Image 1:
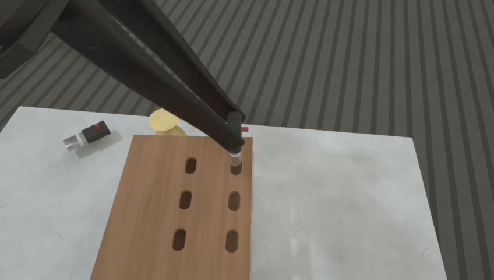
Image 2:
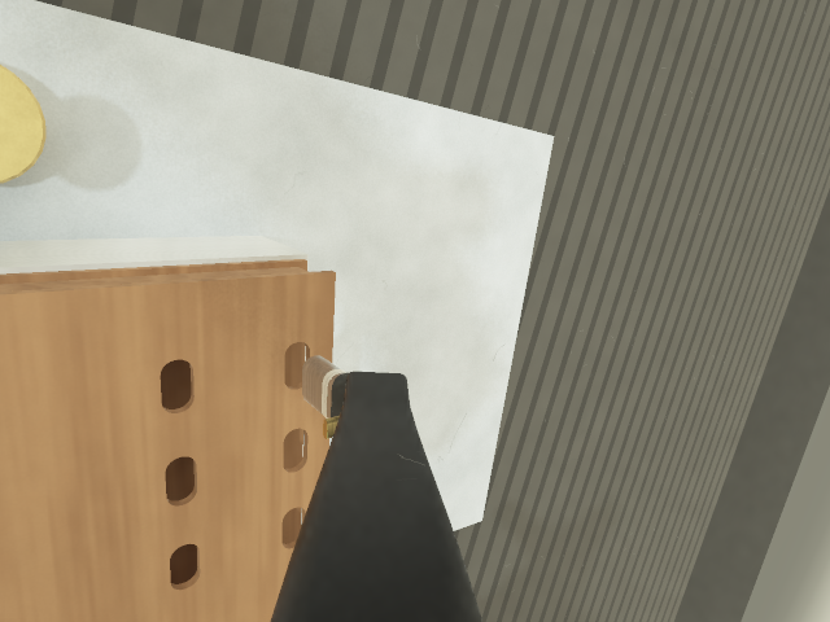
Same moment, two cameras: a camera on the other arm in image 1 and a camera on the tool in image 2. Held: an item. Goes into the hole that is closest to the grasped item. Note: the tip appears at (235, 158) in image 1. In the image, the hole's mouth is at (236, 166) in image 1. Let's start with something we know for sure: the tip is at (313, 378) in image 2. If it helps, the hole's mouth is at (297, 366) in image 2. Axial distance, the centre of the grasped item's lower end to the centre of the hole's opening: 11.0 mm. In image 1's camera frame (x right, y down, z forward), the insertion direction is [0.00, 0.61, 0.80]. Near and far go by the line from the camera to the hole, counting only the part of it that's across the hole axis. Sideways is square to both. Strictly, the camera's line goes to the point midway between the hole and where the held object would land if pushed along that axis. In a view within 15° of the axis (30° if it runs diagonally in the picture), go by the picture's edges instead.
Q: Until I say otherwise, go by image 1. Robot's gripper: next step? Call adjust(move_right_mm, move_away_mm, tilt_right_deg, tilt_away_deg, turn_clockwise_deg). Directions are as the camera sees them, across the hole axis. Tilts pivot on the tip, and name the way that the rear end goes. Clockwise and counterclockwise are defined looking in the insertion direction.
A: adjust(0.0, 0.0, 0, 0, 0)
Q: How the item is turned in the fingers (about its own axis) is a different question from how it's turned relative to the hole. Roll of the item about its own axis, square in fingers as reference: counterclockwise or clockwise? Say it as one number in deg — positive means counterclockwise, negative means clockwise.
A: 0
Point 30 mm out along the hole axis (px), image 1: (235, 143)
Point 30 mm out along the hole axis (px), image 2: (345, 402)
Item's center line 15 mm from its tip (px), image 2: (338, 397)
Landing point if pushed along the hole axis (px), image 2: (297, 366)
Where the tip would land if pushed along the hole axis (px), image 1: (236, 166)
